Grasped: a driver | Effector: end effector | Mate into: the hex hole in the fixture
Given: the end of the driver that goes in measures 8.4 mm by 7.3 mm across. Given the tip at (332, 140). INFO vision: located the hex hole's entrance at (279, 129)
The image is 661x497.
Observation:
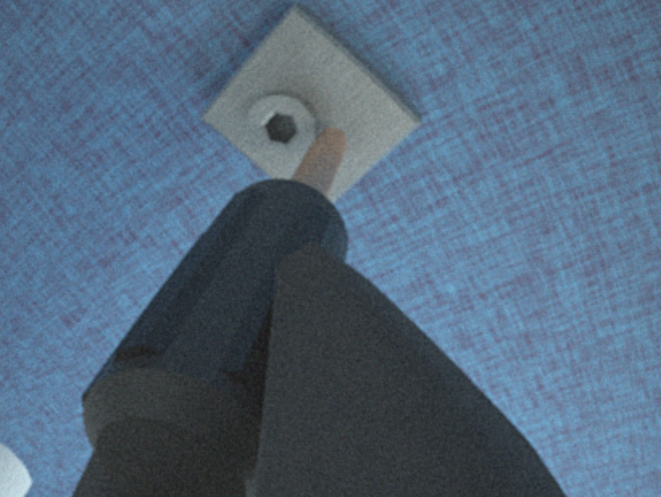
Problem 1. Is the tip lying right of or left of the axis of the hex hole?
right

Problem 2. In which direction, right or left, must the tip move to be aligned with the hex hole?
left

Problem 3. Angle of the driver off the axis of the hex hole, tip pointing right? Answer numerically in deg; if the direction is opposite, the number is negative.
-2

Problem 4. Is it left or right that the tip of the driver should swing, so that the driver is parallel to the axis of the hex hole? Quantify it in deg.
right, 2°

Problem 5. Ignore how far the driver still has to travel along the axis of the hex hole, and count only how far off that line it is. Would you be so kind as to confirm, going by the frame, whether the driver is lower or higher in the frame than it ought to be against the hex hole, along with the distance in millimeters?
Lower, 1.2 mm

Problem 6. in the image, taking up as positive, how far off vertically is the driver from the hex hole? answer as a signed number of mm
-1.2 mm

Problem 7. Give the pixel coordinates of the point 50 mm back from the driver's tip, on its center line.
(296, 212)

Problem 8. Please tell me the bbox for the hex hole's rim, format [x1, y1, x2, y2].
[264, 114, 295, 144]

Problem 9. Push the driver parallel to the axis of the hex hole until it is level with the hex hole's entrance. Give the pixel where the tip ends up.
(332, 140)

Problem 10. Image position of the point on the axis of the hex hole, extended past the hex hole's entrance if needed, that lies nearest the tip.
(279, 129)

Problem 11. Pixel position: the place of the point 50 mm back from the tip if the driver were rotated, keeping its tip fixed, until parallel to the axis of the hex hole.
(289, 213)
